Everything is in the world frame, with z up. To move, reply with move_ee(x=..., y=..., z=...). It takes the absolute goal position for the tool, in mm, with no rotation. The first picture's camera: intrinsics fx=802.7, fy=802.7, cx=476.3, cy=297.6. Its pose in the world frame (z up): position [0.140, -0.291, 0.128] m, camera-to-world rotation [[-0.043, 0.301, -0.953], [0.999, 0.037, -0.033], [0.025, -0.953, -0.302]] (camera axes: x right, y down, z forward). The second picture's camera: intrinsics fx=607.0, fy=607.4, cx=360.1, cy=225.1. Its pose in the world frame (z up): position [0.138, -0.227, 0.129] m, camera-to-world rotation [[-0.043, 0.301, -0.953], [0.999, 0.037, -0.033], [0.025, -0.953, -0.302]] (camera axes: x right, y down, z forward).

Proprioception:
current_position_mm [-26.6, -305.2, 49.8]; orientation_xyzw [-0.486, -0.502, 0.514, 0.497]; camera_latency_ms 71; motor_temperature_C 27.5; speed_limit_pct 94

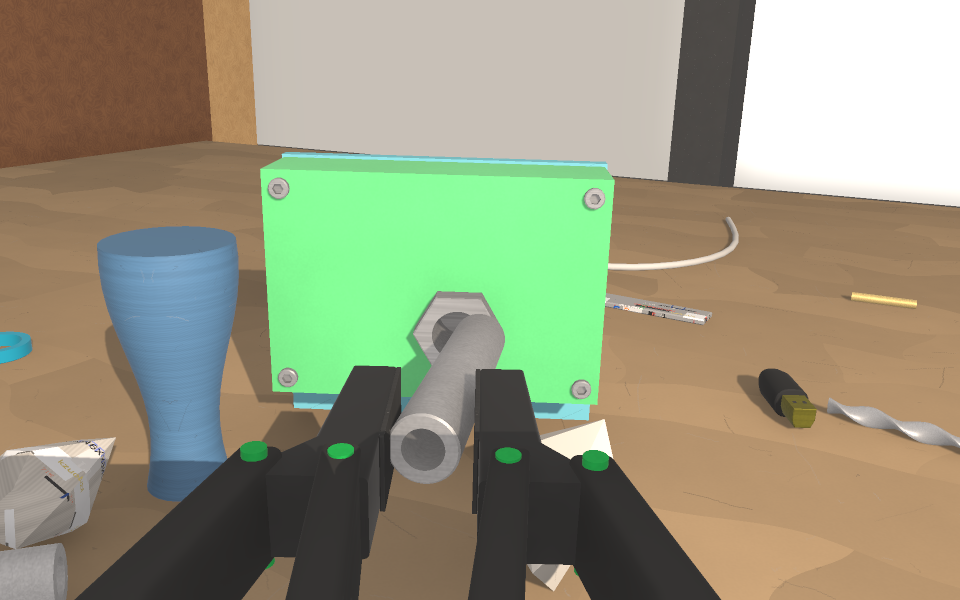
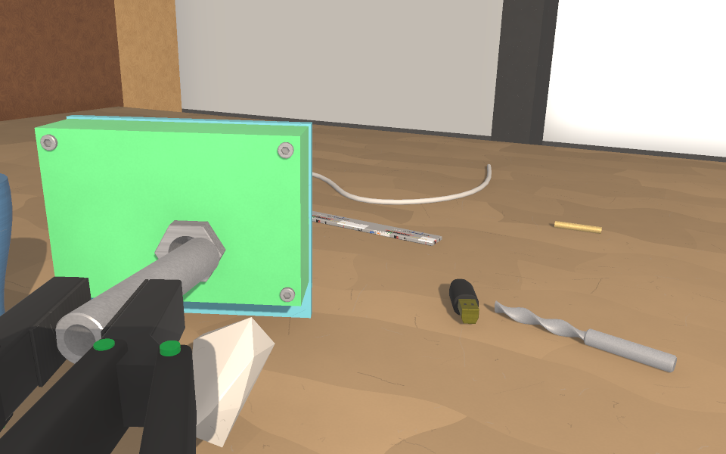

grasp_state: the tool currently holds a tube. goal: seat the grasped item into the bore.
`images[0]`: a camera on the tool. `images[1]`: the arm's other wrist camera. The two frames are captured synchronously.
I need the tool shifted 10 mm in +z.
move_ee(x=-26.6, y=-305.2, z=59.8)
